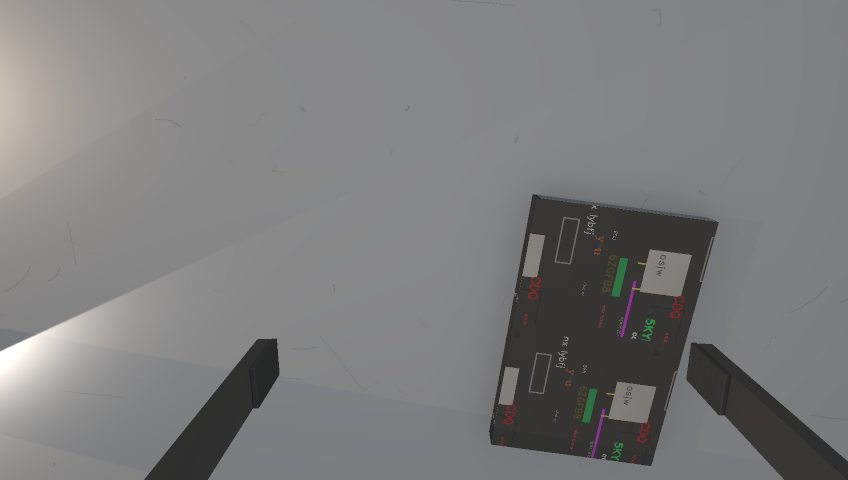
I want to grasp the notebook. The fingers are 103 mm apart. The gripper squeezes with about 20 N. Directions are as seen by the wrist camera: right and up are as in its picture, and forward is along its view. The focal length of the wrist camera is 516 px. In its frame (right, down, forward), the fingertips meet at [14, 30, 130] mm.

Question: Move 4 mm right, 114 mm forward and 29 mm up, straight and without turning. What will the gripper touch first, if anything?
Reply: Nothing

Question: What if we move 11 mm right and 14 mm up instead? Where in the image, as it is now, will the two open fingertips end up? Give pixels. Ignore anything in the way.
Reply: [321, 301] and [731, 305]

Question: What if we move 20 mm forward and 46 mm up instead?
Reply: [297, 183] and [652, 183]

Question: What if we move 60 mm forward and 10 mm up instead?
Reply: [324, 293] and [603, 295]

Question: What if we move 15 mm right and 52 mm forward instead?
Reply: [360, 323] and [654, 326]

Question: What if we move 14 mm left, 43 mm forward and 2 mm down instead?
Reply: [272, 332] and [578, 335]

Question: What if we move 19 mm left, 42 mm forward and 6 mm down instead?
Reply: [256, 347] and [564, 350]
